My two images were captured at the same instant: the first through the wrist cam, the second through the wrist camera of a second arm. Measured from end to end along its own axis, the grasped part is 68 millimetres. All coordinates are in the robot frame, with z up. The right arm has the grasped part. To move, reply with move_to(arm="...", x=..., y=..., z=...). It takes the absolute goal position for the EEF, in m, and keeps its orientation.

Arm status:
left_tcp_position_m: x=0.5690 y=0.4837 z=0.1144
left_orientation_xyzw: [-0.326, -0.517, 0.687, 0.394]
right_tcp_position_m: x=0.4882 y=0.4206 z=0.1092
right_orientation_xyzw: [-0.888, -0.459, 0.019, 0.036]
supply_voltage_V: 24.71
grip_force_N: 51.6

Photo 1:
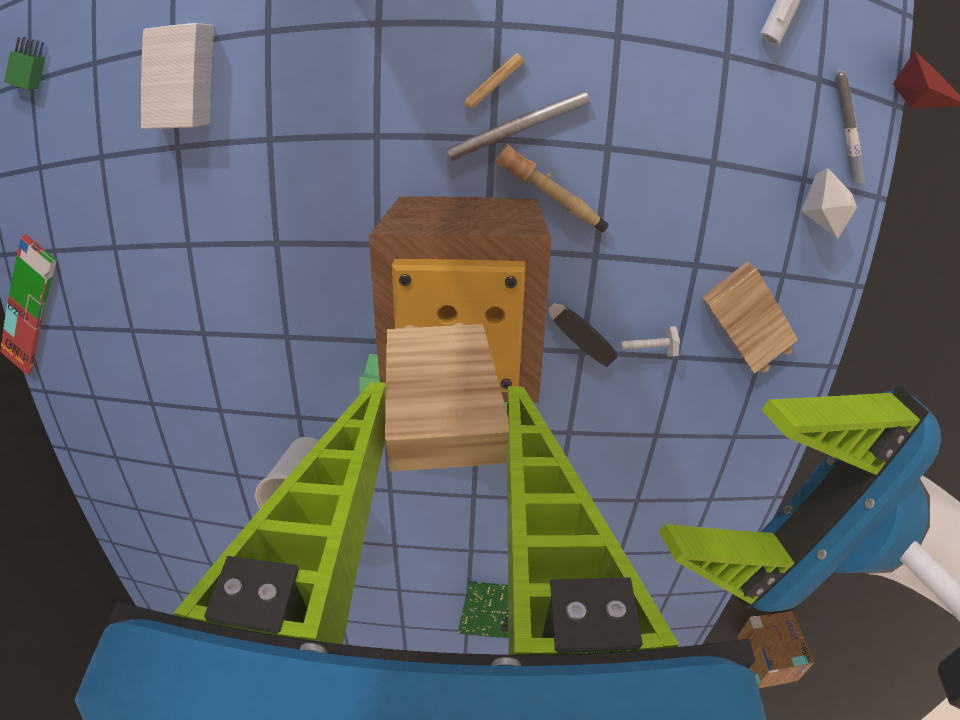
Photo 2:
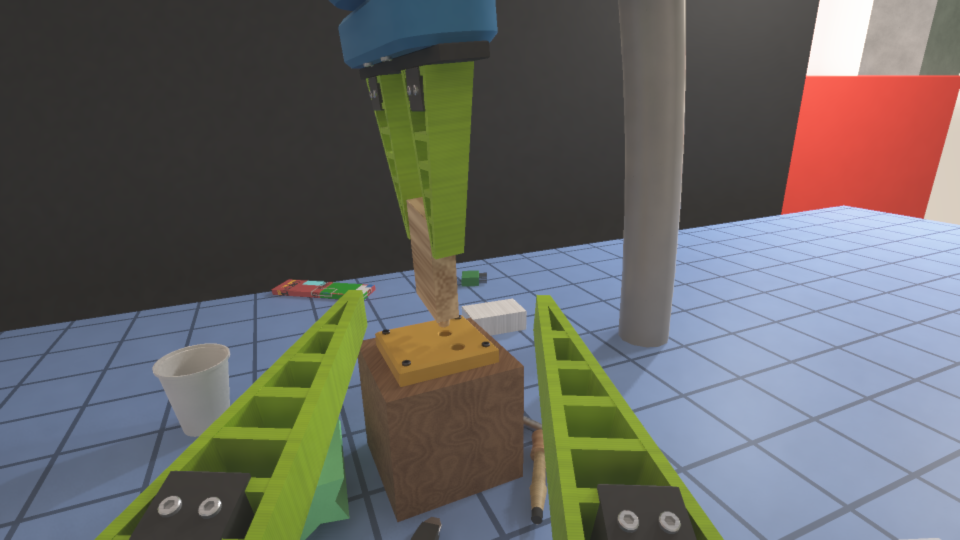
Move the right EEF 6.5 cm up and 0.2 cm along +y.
move_to(arm="right", x=0.4882, y=0.4226, z=0.1742)
